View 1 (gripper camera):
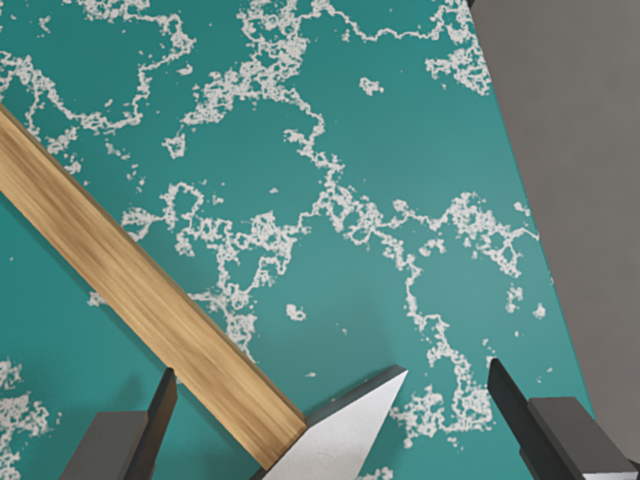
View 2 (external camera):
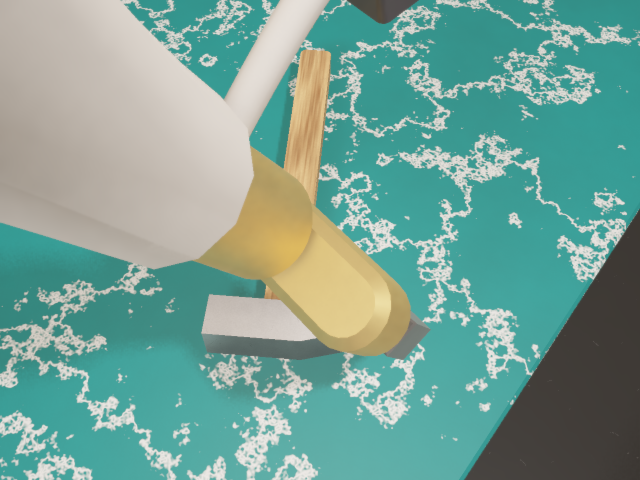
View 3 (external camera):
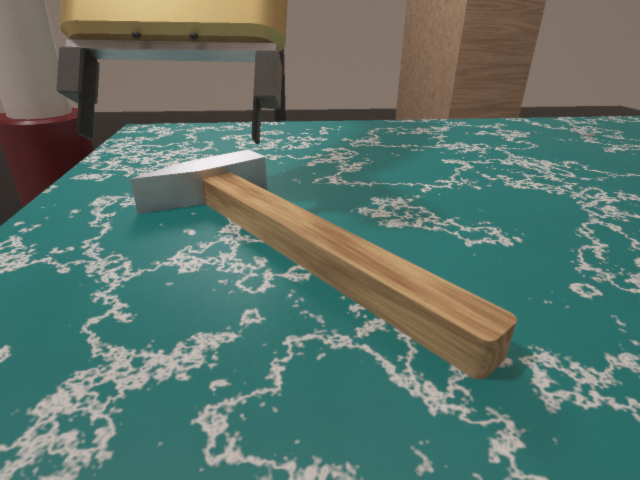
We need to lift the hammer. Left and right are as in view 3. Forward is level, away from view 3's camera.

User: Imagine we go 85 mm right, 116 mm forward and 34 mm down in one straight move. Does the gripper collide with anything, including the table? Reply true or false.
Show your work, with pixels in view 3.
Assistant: Path of the gripper's tip: [169, 138] to [312, 145]
Height above the table: 52 mm to 18 mm
Nothing is in the way.
Answer: false
